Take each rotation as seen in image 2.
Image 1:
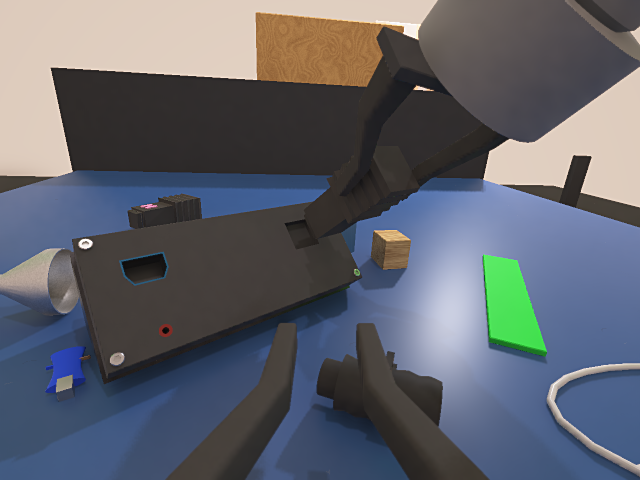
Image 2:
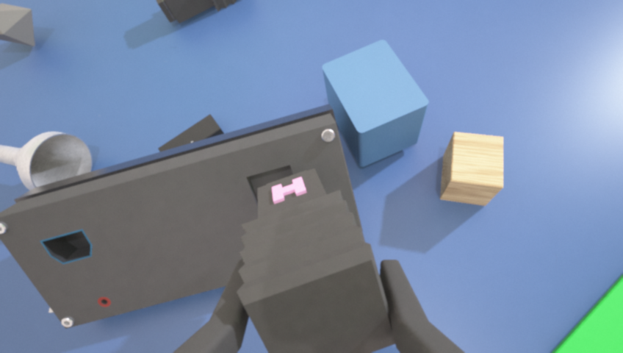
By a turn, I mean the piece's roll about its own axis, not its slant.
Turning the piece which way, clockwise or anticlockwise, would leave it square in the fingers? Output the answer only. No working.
Clockwise

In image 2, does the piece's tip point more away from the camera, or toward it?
Away
